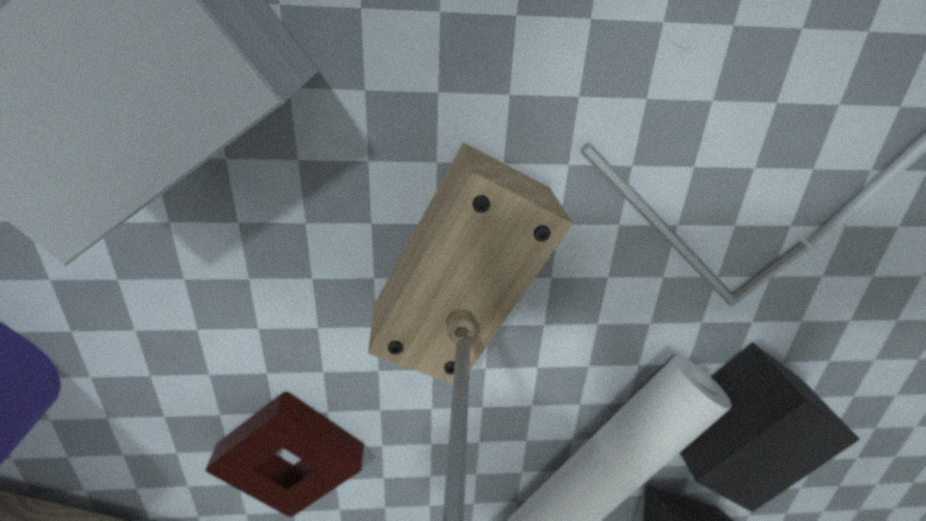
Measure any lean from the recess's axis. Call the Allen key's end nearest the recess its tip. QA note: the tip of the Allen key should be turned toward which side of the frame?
Left

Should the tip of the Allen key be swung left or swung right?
It should be swung left.

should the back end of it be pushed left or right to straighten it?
right

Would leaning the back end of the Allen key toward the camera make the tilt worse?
Yes

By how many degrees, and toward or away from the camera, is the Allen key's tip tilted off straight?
3 degrees, away from the camera.
